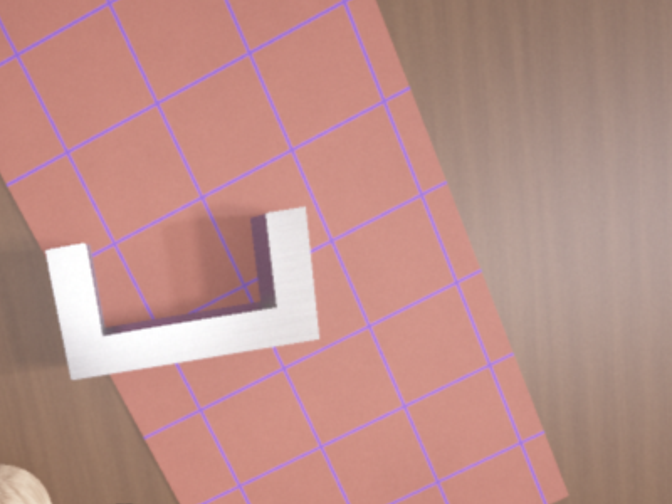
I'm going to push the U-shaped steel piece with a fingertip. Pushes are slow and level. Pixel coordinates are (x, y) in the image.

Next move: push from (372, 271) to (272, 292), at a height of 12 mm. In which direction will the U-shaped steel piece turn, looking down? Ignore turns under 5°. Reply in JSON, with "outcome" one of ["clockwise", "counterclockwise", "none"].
{"outcome": "none"}
